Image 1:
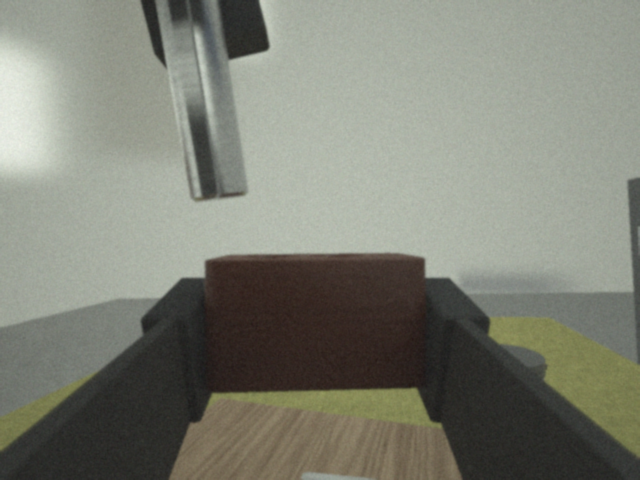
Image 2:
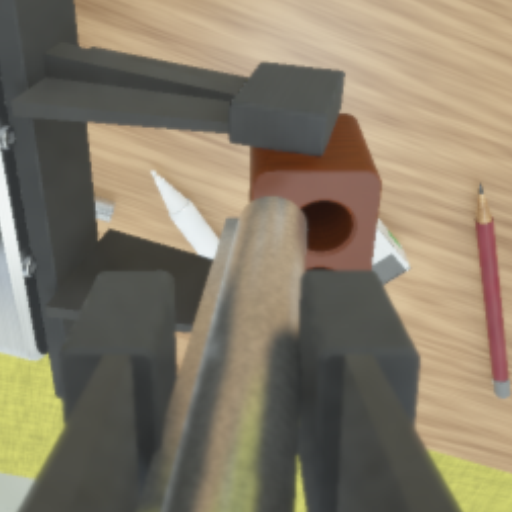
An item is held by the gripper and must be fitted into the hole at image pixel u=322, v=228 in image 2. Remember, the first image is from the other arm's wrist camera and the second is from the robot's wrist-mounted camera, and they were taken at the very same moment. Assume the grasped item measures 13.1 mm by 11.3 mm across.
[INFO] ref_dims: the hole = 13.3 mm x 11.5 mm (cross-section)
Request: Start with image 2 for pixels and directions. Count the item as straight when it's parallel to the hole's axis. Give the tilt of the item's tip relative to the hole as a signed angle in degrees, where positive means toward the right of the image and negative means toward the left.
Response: +5.6°
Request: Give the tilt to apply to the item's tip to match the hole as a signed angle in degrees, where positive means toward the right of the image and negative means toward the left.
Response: -5.6°
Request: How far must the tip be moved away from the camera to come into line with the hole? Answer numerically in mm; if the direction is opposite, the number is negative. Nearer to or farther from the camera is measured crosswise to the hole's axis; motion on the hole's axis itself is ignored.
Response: 10.3
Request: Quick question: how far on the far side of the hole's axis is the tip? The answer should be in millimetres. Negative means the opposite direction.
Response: -10.3
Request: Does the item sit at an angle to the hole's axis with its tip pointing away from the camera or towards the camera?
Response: Away
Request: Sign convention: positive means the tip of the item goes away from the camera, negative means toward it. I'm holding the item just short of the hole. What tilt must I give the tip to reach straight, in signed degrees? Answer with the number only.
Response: -8.3
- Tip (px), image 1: [221, 199]
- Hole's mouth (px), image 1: [270, 256]
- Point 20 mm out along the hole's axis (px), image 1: [270, 169]
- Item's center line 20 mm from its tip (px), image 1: [203, 95]
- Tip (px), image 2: [272, 225]
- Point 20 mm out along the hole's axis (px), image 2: [337, 298]
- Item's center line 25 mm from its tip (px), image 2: [259, 311]
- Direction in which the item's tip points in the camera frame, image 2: [0.15, -0.40, 0.91]
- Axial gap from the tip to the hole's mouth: 12.1 mm
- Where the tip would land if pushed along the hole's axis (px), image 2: [268, 188]
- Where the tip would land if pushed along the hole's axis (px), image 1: [221, 259]
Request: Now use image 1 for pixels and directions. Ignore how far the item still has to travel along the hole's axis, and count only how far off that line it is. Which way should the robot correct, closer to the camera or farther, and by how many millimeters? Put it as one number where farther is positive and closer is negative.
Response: +8.4 mm
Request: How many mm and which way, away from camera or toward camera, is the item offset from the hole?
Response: 8.4 mm toward the camera.
